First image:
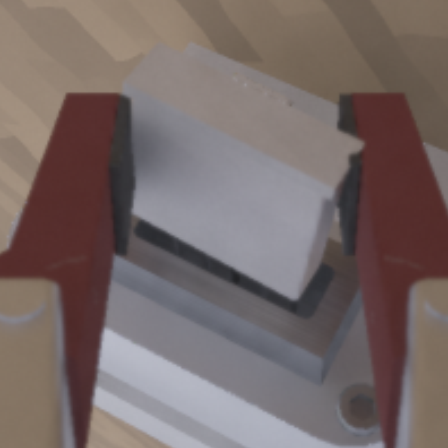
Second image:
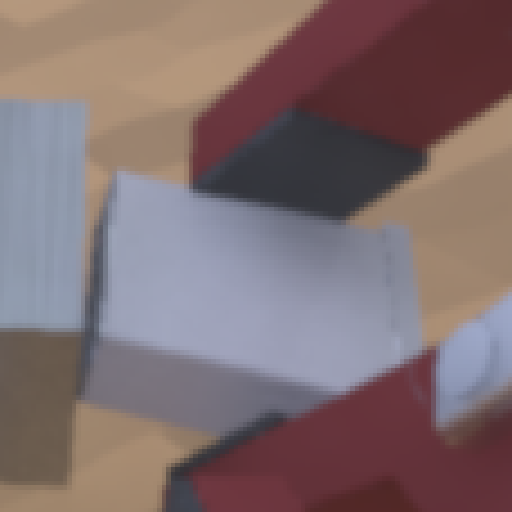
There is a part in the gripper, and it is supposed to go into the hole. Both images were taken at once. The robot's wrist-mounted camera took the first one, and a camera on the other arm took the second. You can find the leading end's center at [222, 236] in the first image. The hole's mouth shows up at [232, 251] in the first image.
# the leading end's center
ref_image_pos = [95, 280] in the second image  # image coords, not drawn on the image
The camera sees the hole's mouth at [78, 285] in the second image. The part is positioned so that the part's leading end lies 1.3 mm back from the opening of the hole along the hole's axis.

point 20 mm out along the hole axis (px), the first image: [224, 175]
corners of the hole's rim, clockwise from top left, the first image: [161, 185], [337, 269], [309, 321], [130, 233]
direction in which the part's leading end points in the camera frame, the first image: [-0.10, 0.63, 0.77]
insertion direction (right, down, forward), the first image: [0.04, 0.51, 0.86]
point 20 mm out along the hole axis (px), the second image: [350, 295]
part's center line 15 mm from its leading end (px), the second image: [287, 326]
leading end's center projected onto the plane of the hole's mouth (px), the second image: [78, 280]
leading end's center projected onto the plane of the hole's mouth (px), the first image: [223, 240]
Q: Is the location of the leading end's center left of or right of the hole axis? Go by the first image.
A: left
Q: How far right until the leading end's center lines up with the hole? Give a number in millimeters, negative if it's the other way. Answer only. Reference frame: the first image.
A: 1.0
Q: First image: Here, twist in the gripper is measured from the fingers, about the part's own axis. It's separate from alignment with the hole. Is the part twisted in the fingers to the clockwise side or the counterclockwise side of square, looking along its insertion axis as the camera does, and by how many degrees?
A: the clockwise side, 30 degrees
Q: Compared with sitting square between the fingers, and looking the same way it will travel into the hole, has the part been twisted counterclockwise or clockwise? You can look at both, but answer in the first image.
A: clockwise
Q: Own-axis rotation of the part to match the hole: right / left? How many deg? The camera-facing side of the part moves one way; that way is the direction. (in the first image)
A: 1° right
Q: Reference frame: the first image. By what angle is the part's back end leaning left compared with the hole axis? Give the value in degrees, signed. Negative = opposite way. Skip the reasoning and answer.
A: -9
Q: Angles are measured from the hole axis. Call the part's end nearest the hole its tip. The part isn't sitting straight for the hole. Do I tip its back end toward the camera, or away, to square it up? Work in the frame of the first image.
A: Toward
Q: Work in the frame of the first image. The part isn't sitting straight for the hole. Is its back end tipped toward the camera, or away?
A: Away
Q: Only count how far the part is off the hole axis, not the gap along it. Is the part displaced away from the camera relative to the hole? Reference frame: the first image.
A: Yes
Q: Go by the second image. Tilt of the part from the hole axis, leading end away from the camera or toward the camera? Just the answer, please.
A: toward
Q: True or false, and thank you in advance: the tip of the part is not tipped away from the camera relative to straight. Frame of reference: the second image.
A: True
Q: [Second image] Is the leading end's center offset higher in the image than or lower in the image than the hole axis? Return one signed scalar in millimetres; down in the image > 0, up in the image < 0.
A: -0.4
